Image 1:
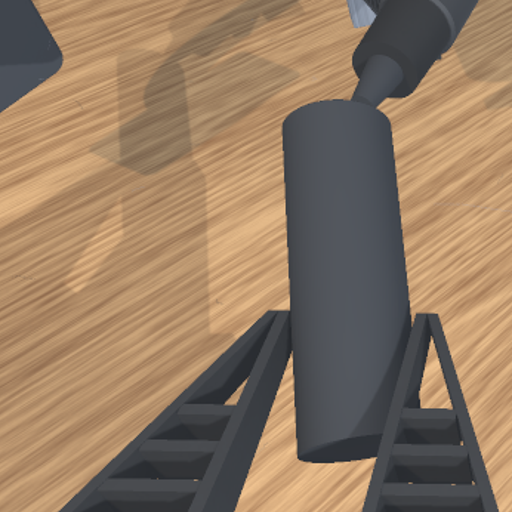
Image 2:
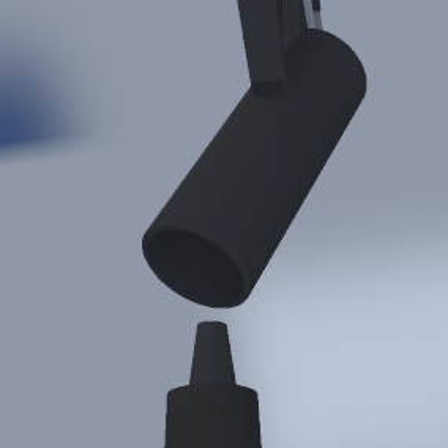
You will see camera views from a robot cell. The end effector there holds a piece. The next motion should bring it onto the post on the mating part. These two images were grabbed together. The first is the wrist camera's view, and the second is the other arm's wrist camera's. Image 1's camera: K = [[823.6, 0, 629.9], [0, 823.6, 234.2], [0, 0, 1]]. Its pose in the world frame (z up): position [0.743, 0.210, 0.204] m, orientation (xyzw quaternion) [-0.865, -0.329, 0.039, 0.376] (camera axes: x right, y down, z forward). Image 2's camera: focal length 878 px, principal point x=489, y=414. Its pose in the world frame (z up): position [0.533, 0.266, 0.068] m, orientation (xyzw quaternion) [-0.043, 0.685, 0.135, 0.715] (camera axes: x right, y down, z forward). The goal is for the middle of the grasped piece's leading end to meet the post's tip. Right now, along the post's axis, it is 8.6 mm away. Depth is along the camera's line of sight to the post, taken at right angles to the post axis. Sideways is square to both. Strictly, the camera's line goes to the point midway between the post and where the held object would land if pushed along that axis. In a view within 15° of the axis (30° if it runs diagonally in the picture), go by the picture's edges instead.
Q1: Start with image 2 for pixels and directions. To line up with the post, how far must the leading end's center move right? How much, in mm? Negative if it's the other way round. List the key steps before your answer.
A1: Leading end at x=195, y=268, post at x=212, y=325
Gap along the axis ≈ 8.6 mm
Pushed straight on, it lands at x=196, y=326
Its miss has a component of 15.8 px left
Scale that way ≈ 7.55 px/mm
Offset = 15.8 / 7.55 = 2.1 mm
Answer: 2.1
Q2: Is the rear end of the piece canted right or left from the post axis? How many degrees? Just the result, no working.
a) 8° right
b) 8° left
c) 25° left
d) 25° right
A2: d
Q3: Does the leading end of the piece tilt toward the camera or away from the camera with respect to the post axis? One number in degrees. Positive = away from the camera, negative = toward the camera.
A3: -18
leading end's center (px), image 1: x=337, y=127
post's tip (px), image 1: x=361, y=105
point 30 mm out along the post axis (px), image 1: x=276, y=233
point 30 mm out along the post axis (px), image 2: x=209, y=131
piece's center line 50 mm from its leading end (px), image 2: x=321, y=73
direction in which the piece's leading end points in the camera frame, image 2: [-0.25, 0.78, -0.58]
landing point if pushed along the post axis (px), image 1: x=359, y=94
